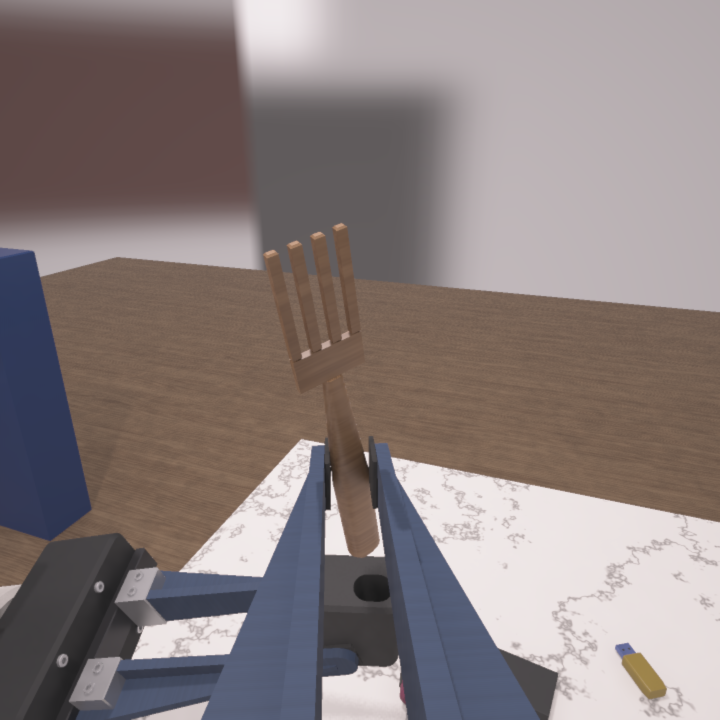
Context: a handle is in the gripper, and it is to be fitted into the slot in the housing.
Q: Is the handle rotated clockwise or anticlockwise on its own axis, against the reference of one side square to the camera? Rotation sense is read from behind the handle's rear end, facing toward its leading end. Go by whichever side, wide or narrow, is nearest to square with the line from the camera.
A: Anticlockwise
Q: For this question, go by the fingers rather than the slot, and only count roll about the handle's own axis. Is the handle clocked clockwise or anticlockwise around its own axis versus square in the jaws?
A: Anticlockwise
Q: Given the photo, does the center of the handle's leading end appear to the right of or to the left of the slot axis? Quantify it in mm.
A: Left, 3.5 mm
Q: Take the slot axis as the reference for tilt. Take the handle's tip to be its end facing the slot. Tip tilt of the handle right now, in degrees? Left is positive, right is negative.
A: -6.5°
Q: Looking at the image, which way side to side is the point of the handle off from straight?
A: Right
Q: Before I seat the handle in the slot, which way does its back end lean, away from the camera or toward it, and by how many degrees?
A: Toward the camera, by 5.8 degrees.
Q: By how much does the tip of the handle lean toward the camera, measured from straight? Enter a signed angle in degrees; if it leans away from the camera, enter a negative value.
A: -5.8°
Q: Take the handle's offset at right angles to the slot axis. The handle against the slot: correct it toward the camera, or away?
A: away
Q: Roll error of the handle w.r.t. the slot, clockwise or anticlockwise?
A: Anticlockwise
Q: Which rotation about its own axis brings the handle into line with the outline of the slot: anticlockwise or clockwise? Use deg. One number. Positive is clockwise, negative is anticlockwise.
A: 34.1
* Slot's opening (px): [373, 587]
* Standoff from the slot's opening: 29.1 mm
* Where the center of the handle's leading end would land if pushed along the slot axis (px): [363, 596]
